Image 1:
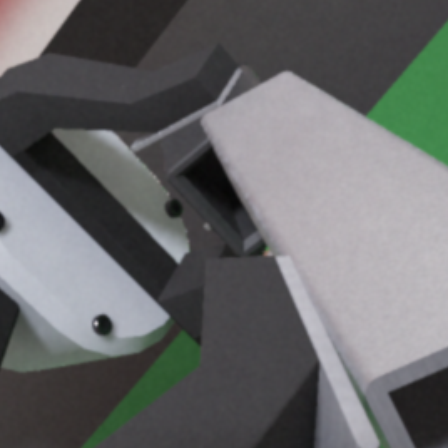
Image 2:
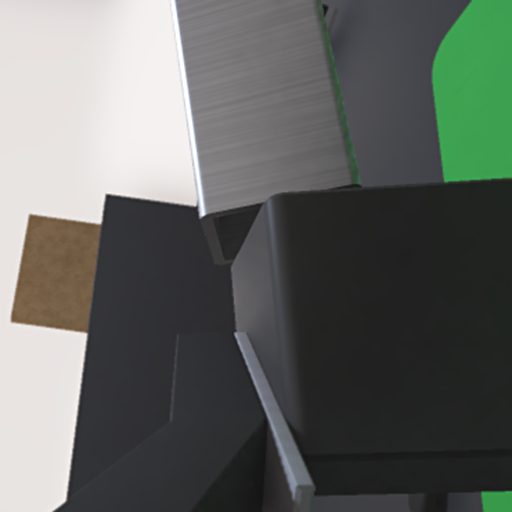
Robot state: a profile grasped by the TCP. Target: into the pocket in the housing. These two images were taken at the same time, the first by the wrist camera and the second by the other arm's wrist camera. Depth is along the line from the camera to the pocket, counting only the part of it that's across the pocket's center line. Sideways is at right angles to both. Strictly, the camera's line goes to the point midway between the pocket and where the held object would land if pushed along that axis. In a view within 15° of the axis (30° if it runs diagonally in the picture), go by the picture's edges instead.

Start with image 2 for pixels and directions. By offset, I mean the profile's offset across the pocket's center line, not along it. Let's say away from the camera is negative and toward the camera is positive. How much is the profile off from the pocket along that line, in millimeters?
-3.9 mm

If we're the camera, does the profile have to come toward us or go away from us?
toward us

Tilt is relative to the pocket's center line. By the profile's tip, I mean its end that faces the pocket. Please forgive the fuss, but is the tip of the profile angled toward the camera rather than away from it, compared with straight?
Yes

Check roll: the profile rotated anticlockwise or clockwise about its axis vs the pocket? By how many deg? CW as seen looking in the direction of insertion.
13 degrees clockwise

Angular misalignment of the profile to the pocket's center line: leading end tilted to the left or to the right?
Right

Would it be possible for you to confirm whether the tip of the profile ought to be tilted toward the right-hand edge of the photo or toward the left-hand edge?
It ought to be tilted toward the left-hand edge.

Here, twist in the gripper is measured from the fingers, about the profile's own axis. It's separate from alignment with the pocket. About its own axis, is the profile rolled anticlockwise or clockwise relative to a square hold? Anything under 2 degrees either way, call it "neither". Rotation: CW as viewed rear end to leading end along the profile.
Anticlockwise

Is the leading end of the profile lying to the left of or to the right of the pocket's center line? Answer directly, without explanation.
Left
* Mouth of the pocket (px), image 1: [253, 180]
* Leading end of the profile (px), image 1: [264, 136]
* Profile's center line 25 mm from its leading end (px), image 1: [305, 181]
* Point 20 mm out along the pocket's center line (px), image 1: [277, 230]
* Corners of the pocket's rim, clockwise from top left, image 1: [183, 177], [263, 112], [324, 183], [244, 243]
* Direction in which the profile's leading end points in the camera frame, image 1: [0.06, -0.36, 0.93]
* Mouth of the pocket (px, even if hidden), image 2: [354, 229]
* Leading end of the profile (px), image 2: [279, 229]
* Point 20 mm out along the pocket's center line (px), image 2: [330, 44]
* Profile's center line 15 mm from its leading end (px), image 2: [257, 107]
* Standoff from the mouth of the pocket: 2.5 mm
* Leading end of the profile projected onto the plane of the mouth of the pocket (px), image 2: [281, 252]
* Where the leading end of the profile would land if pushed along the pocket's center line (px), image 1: [262, 132]

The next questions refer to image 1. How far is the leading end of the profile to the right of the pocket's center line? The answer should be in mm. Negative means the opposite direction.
4.5

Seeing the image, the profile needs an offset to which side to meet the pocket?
The left
